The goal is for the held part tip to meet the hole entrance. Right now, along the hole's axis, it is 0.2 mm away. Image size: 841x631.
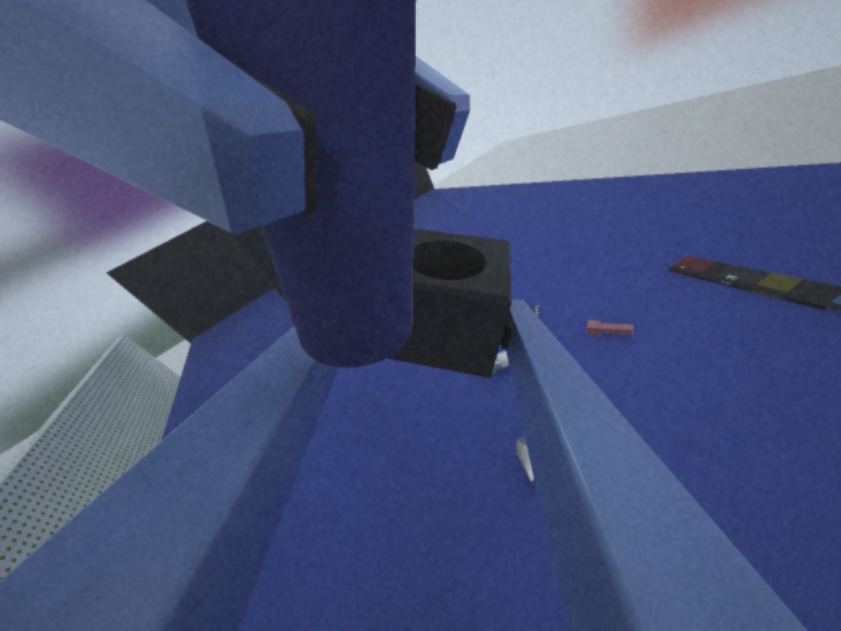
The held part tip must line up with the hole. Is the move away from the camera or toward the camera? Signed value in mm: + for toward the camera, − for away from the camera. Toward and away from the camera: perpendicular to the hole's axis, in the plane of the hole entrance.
-26.1

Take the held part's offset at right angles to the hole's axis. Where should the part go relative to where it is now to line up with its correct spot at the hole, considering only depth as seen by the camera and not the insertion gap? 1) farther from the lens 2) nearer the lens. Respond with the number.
1

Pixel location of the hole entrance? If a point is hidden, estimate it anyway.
(446, 258)

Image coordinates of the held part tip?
(357, 324)

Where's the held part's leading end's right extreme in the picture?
(412, 324)

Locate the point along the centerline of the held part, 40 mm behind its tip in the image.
(313, 31)

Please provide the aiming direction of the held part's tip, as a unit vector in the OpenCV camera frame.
[-0.04, 0.78, 0.63]

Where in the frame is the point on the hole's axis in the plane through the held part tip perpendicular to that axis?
(446, 257)

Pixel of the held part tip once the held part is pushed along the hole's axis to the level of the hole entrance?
(357, 325)
